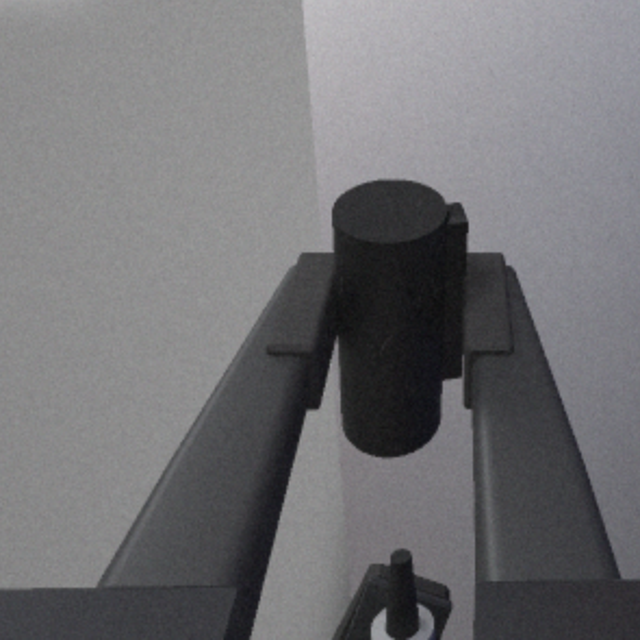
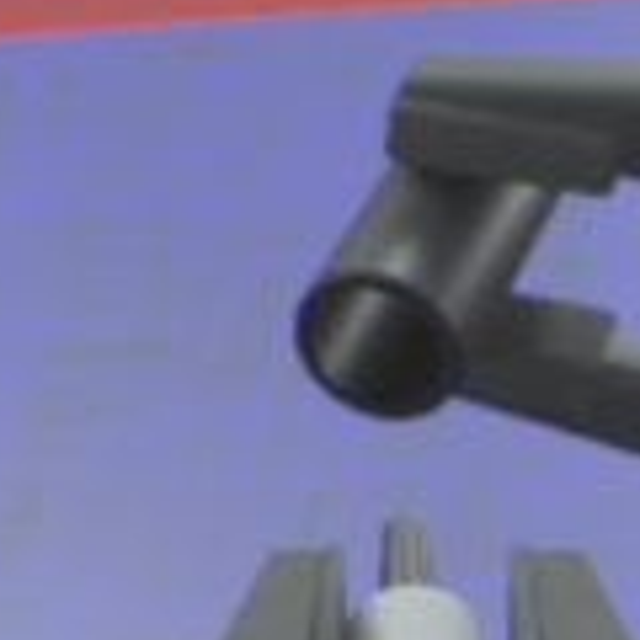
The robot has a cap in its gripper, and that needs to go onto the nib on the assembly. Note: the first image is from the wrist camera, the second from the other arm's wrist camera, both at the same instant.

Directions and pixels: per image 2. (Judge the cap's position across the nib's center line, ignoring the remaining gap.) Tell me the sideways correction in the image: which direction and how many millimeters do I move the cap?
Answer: Right, 1 mm

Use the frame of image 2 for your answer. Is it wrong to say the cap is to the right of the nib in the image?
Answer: Yes

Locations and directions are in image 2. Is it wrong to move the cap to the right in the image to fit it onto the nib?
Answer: No

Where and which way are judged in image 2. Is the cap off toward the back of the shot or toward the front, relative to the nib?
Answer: Toward the front

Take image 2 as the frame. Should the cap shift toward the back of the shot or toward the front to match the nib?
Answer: Toward the back

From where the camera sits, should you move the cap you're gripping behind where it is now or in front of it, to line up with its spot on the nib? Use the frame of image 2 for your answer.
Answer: Behind

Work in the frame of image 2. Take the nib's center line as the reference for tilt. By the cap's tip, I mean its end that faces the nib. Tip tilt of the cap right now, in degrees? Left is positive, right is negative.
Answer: +21°

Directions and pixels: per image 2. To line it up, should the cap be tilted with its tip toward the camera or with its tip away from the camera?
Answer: Tilt it 4° with its tip away from the camera.

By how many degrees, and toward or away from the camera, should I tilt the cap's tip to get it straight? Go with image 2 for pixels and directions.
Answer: 4 degrees, away from the camera.

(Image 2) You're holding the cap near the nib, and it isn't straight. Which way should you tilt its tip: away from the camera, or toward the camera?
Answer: away
